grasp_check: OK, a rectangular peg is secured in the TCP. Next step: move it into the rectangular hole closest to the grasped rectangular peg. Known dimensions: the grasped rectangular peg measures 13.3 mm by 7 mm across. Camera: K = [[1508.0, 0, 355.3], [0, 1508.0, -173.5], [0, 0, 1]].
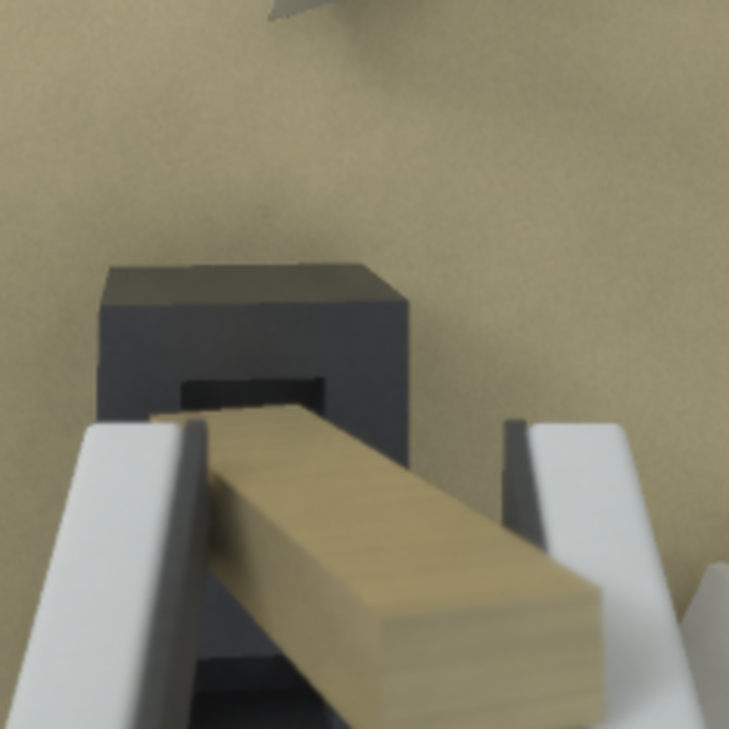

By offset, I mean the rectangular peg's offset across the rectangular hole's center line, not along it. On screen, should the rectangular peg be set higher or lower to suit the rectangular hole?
higher

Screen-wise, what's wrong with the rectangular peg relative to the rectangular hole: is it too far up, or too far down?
It's too far down on the screen.

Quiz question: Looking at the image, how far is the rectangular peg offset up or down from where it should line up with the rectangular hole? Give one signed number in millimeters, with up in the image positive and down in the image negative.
-1.0 mm

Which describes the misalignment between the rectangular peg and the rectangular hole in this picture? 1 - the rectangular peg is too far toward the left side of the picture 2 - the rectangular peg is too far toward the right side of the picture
1

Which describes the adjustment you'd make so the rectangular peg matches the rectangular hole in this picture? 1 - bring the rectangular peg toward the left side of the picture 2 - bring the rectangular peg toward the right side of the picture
2

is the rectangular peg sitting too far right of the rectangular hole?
no

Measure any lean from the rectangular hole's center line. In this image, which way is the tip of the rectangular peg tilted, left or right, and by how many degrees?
Left, 13 degrees

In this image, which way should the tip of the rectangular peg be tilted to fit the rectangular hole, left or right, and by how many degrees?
Right, 13 degrees
